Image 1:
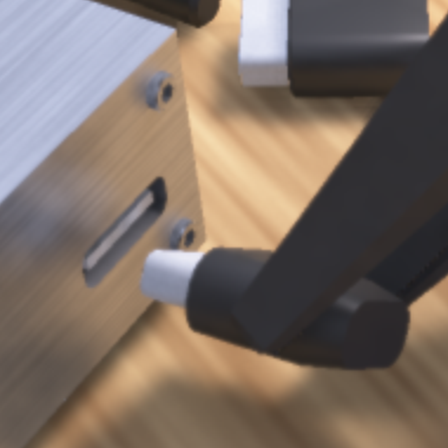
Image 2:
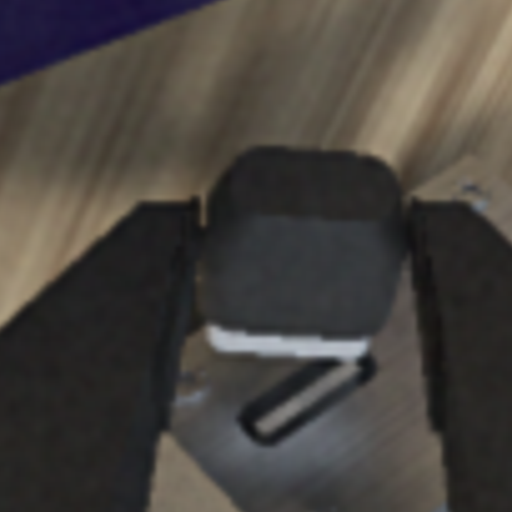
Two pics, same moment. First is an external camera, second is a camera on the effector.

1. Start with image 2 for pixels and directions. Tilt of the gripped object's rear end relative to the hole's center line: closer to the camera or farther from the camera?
closer
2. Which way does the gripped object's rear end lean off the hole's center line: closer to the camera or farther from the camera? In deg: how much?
3 degrees closer
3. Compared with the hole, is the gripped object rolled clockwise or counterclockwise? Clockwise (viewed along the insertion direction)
clockwise
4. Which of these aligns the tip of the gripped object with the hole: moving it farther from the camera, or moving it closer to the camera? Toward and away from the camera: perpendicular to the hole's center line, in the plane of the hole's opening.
closer
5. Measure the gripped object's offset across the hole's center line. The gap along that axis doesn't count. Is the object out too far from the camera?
Yes
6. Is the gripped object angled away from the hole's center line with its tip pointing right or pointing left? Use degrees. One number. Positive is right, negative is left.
-4
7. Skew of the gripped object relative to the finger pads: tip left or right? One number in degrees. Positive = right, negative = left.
-6
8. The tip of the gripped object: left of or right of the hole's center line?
left
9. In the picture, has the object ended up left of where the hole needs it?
Yes
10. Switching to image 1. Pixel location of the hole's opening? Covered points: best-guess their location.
(126, 231)
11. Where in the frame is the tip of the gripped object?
(181, 274)
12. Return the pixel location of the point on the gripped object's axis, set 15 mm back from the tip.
(282, 305)
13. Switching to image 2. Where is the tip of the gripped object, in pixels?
(287, 333)
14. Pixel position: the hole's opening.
(308, 392)
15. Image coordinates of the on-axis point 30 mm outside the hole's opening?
(318, 232)
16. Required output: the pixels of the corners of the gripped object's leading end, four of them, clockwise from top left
(209, 305), (366, 315), (366, 360), (206, 350)
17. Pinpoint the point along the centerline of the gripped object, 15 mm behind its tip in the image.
(300, 259)
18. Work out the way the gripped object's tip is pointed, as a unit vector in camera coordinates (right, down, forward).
[-0.11, 0.71, 0.69]
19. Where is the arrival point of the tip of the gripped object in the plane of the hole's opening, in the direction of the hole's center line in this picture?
(285, 369)
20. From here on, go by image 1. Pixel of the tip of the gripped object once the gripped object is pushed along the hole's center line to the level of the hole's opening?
(130, 255)
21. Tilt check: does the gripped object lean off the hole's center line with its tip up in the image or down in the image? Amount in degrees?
3 degrees down
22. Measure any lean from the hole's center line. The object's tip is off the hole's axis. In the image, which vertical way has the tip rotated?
Down
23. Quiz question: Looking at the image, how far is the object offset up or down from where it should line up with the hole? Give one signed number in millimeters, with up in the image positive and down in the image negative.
-2.6 mm
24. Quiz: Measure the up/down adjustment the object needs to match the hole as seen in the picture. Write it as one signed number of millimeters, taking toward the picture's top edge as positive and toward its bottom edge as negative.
+2.6 mm
